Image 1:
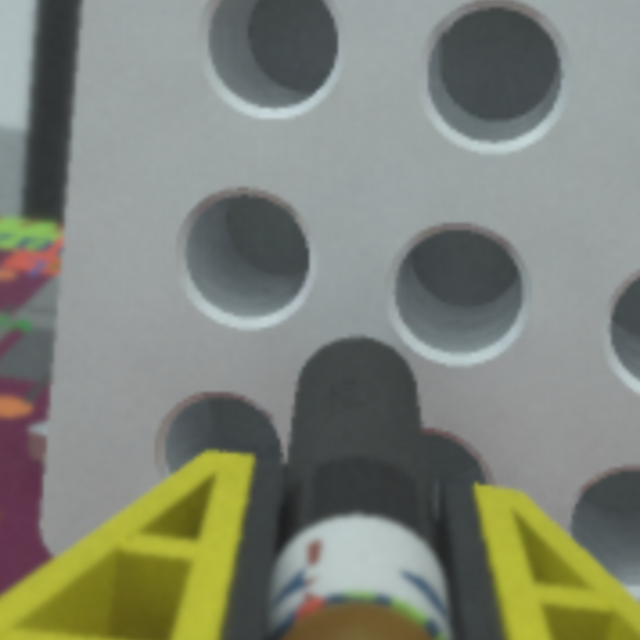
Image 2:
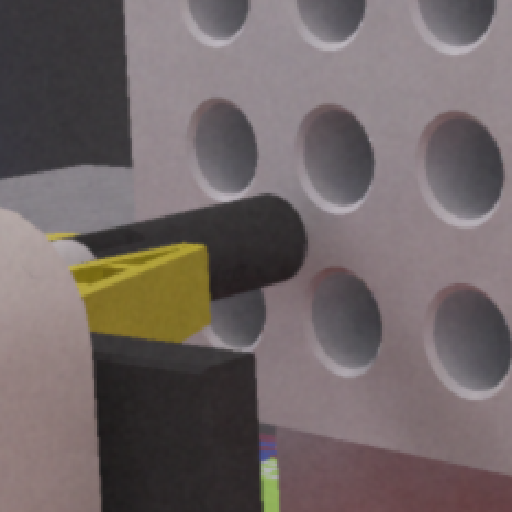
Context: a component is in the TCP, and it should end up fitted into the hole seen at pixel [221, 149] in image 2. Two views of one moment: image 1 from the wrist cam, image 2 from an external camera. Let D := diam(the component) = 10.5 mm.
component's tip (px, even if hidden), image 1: [356, 392]
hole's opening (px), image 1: [245, 259]
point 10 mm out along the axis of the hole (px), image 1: [218, 286]
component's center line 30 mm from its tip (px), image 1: [357, 557]
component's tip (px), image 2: [273, 237]
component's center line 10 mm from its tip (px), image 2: [219, 251]
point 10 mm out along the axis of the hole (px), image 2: [159, 159]
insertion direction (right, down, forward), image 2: [0.77, -0.07, 0.63]
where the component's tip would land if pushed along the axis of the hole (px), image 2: [293, 233]
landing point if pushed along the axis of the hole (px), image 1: [361, 380]
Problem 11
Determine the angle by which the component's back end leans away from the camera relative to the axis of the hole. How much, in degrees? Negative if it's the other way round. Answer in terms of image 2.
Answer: -7
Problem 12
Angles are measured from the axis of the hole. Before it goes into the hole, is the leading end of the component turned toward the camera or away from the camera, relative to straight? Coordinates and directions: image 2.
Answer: away
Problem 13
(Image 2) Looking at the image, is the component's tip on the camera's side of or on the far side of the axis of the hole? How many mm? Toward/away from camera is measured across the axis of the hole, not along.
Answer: camera's side, 10 mm
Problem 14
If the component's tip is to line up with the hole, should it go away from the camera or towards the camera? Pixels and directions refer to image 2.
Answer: away
